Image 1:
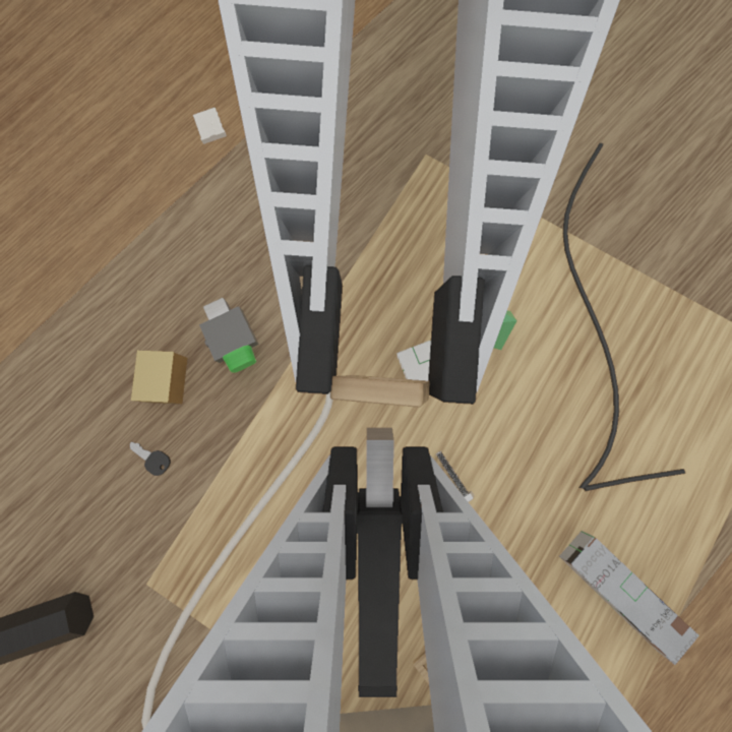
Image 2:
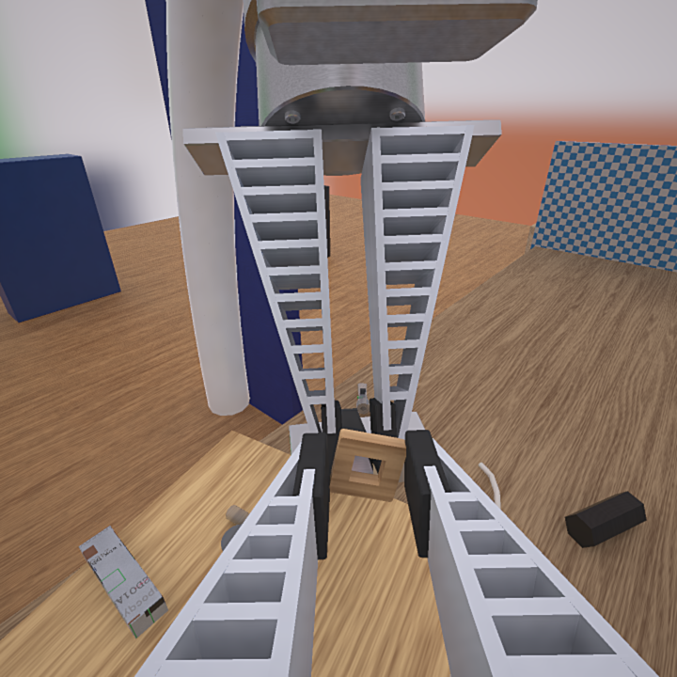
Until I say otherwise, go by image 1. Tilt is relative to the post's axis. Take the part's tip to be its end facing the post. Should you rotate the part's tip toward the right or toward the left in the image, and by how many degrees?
Toward the right, 3°

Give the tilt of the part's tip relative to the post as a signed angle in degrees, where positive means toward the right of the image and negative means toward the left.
-3°

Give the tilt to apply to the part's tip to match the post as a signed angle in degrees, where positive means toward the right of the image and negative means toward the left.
+3°

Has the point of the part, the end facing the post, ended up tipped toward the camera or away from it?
Toward the camera

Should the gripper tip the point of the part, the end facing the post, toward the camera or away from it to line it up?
Away from it

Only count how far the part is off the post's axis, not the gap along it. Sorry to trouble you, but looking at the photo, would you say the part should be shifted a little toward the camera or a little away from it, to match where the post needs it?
away

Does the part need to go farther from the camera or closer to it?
Farther from the camera, by 12.3 mm.

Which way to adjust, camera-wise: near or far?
Far.
